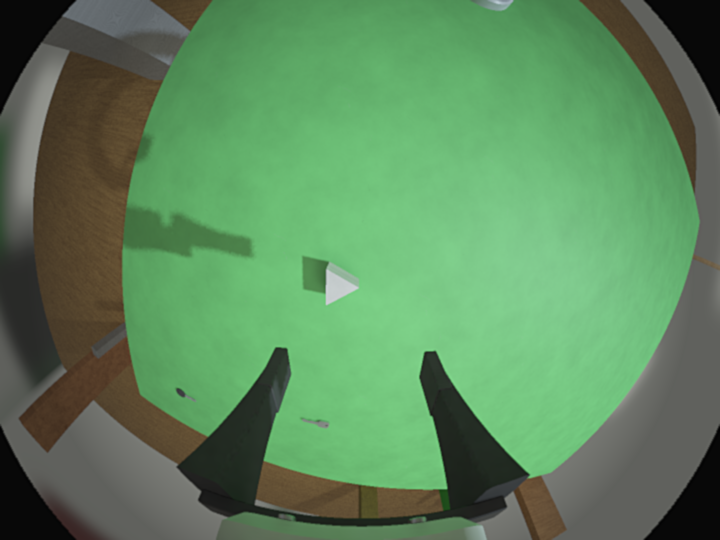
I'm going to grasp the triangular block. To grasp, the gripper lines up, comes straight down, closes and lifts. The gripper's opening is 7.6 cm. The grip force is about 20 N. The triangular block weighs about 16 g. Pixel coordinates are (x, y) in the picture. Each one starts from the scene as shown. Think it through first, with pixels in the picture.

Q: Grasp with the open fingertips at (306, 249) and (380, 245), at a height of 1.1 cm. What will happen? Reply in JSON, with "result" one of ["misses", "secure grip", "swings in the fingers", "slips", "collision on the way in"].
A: Way in: clear.
Between the pads: nothing. They close 0.8 cm to the side of it.
Answer: {"result": "misses"}

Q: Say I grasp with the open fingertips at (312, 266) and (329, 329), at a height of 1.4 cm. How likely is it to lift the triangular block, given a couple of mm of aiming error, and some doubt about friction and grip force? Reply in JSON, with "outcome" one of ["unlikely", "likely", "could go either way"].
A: Way in: clear.
The fingers overlap it by 1.4 cm from their tips.
They meet a corner or a slope.
That's too steep for friction to hold.
Answer: {"outcome": "unlikely"}

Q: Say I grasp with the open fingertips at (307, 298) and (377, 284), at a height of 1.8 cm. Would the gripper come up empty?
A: Way in: clear.
The fingers overlap it by 1.0 cm from their tips.
Width at the pads: 3.6 cm
Once gripped, the pads press on it head-on.
Weight: about 16 g
Center of mass: (338, 283), 0.8 cm horizontally from the middle of where it's gripped
The pads can hold that.
Answer: No.

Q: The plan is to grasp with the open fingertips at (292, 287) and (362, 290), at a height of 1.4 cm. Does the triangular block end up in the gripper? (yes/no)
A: Way in: clear.
The fingers overlap it by 1.3 cm from their tips.
Width at the pads: 3.2 cm
Once gripped, the pads press on it head-on.
Weight: about 16 g
Center of mass: (338, 283), 0.7 cm horizontally from the middle of where it's gripped
The pads can hold that.
Answer: yes

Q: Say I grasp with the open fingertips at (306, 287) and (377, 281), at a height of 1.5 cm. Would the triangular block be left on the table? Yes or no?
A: Way in: clear.
The fingers overlap it by 1.3 cm from their tips.
Width at the pads: 3.3 cm
Once gripped, the pads press on it about 5° from head-on.
Weight: about 16 g
Center of mass: (338, 283), 0.5 cm horizontally from the middle of where it's gripped
The pads can hold that.
Answer: No

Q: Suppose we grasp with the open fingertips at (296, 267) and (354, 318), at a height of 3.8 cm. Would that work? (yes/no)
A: Way in: clear.
Between the pads: nothing. They close 1.1 cm short of it.
Answer: no

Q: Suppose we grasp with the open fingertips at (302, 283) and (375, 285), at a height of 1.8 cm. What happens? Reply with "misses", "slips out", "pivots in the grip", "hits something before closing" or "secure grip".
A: Way in: clear.
The fingers overlap it by 0.9 cm from their tips.
Width at the pads: 3.2 cm
Once gripped, the pads press on it head-on.
Weight: about 16 g
Center of mass: (338, 283), 0.4 cm horizontally from the middle of where it's gripped
The pads can hold that.
Answer: secure grip

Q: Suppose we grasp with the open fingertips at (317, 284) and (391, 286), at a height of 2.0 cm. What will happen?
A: Way in: clear.
The fingers overlap it by 0.7 cm from their tips.
Width at the pads: 3.2 cm
Once gripped, the pads press on it head-on.
Weight: about 16 g
Center of mass: (338, 283), 0.4 cm horizontally from the middle of where it's gripped
The pads can hold that.
Answer: It's held firmly, and lifts cleanly.
